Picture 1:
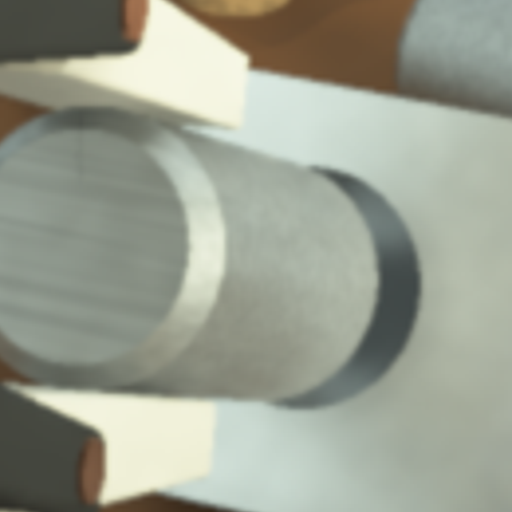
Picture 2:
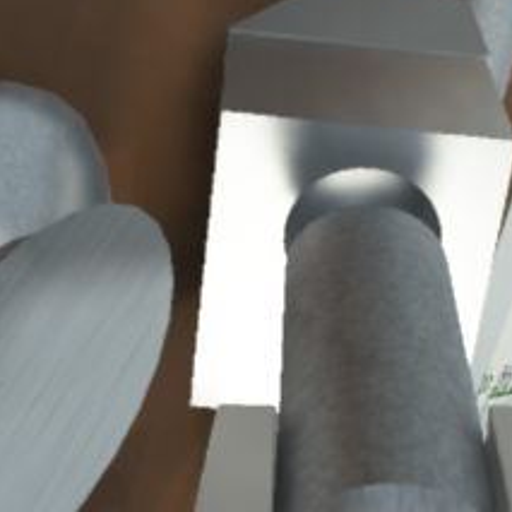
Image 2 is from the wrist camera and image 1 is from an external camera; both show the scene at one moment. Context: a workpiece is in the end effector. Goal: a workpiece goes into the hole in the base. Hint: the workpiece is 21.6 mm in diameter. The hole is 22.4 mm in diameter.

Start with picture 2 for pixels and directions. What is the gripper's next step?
Move the workpiece 1 mm away from the camera. Then push it straight in.
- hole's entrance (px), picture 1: (302, 287)
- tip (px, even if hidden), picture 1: (266, 280)
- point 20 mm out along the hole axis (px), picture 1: (237, 271)
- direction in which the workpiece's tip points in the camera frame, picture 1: [0.28, 0.03, 0.96]
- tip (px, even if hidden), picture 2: (365, 266)
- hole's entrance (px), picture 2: (362, 238)
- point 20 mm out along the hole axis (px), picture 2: (372, 339)
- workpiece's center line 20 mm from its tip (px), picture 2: (374, 377)
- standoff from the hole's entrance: 8 mm
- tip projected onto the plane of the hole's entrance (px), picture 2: (362, 231)
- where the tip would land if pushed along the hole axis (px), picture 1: (290, 286)
